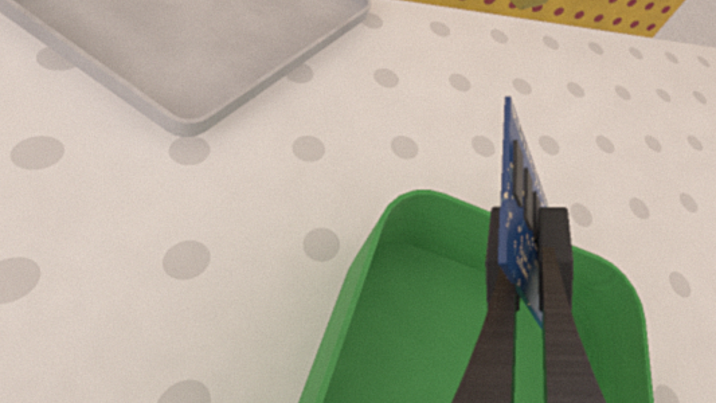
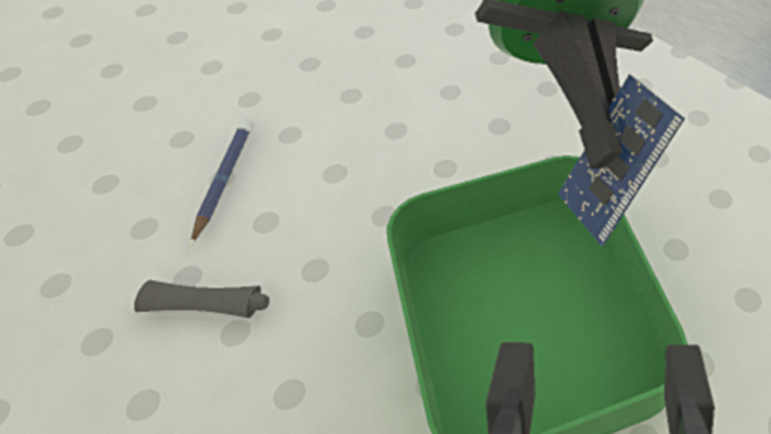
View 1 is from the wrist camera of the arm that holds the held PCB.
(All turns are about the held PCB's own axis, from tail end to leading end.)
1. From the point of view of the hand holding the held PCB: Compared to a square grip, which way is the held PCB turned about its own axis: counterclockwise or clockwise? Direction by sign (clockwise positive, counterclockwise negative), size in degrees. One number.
-10

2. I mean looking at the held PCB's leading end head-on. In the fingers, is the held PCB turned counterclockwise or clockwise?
clockwise

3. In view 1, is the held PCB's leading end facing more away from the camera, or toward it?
away
